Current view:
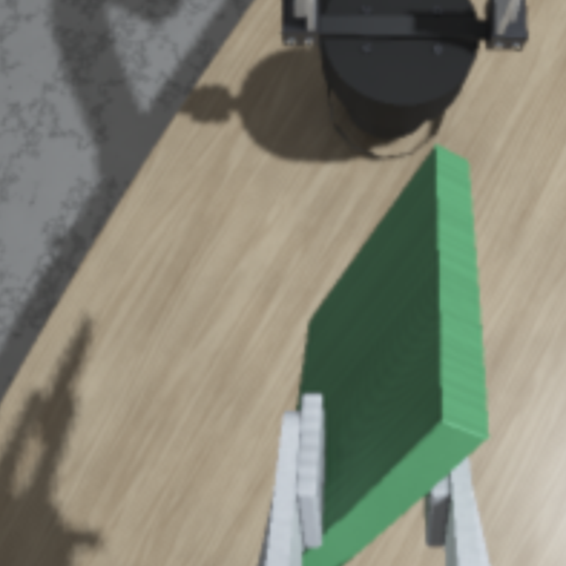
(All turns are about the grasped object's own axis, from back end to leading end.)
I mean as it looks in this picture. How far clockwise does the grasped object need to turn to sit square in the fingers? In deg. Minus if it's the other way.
-29

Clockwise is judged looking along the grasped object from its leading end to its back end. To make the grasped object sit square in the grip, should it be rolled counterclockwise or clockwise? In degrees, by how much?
29° clockwise

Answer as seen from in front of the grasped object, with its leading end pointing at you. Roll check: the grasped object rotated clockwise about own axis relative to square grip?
no

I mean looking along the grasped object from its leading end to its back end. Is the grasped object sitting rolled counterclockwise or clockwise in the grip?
counterclockwise
